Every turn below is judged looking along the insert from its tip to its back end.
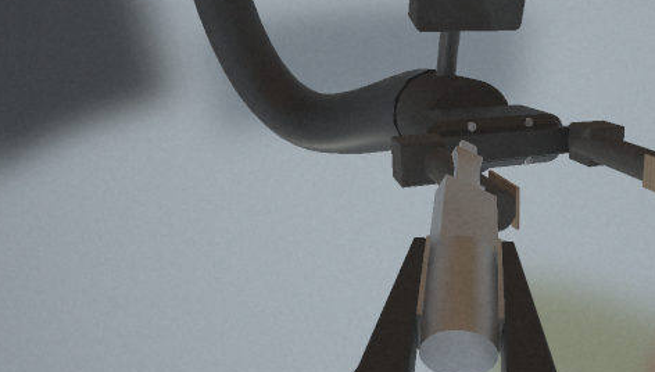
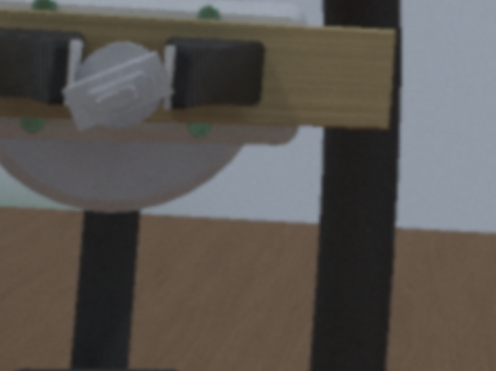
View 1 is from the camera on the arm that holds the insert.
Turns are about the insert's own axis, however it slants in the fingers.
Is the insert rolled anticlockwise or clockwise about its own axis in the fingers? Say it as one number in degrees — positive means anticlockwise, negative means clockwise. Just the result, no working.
26
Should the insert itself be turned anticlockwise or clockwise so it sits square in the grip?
clockwise
